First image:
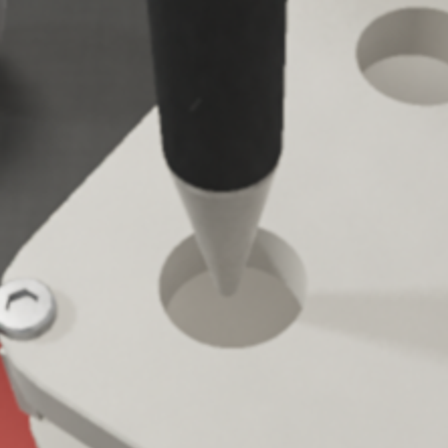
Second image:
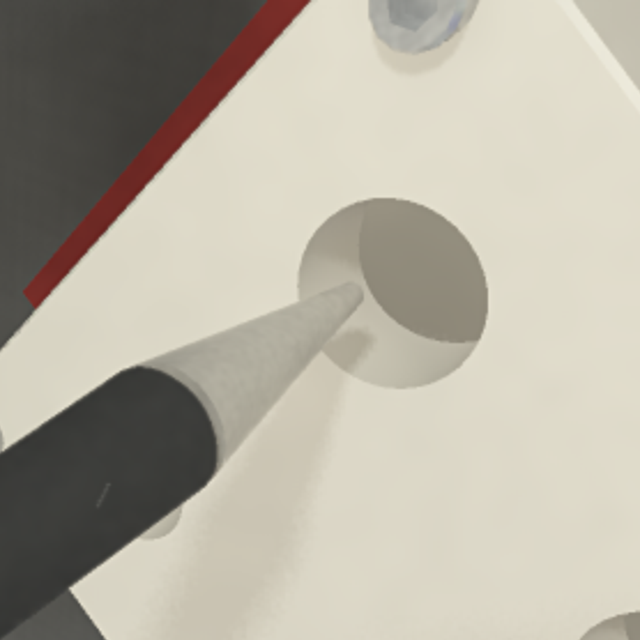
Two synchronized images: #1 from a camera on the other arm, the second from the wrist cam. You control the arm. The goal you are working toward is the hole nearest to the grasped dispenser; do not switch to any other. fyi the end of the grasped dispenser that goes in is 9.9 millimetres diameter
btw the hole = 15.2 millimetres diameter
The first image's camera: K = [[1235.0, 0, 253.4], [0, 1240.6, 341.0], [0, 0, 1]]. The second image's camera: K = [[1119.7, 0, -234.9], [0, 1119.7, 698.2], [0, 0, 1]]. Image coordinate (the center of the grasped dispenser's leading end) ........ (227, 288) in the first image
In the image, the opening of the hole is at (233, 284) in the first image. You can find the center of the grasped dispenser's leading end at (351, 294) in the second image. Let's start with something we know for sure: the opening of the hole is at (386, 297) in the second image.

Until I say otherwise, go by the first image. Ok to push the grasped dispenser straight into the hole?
Yes. It's lined up and straight, so slide it straight in.
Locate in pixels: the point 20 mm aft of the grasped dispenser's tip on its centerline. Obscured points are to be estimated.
(222, 159)
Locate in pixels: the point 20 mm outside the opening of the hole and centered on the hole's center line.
(229, 157)
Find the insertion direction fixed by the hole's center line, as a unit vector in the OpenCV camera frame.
[0.00, 0.51, 0.86]
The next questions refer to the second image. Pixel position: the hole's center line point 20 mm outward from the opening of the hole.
(213, 422)
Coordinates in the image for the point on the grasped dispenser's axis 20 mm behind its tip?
(176, 419)
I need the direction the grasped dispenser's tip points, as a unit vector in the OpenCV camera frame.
[0.78, -0.55, 0.29]
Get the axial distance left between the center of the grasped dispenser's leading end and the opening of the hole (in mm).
2 mm
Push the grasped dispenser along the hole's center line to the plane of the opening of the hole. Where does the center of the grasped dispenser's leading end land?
(367, 283)
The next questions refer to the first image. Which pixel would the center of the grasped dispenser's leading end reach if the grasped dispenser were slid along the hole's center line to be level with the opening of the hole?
(227, 298)
